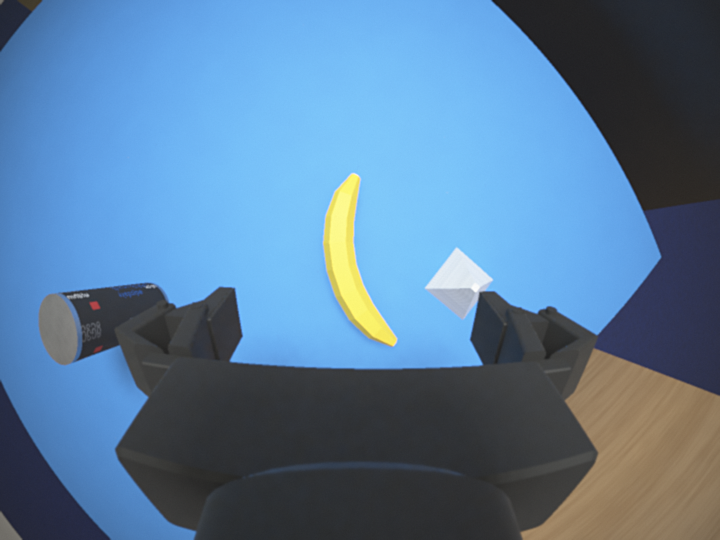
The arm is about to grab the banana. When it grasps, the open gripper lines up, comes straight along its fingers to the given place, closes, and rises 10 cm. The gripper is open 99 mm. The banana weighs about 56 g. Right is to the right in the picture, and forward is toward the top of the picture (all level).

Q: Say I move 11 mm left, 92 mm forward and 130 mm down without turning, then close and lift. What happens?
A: The fingers miss it, and close on air.

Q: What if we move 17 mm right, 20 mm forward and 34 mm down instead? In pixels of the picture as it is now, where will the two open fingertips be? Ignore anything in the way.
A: [292, 263] and [481, 266]

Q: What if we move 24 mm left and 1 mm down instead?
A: [192, 310] and [419, 317]

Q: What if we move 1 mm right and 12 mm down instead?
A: [250, 308] and [467, 311]

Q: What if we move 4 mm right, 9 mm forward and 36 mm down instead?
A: [269, 285] and [457, 288]

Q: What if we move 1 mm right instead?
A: [242, 312] and [477, 316]

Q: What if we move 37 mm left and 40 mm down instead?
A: [203, 299] and [380, 305]
